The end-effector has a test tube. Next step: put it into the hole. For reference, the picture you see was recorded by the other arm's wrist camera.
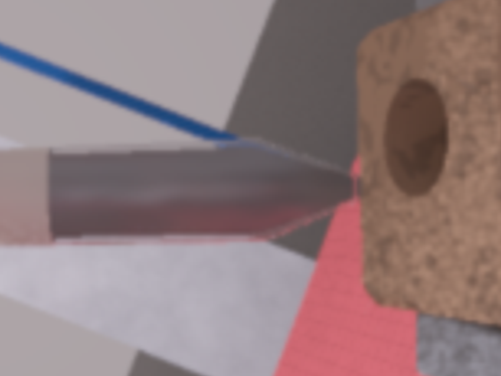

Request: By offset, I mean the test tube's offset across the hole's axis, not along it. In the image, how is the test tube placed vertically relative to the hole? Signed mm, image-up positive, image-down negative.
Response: -7 mm
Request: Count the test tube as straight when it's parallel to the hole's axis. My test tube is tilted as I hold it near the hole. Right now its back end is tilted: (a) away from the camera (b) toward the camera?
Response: a
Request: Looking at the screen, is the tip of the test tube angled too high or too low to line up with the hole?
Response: Too high
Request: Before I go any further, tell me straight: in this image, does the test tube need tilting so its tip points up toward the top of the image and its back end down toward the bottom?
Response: No
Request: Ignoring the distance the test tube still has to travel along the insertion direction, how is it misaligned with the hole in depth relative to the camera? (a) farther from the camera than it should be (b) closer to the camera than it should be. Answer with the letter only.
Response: a
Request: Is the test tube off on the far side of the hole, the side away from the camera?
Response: Yes
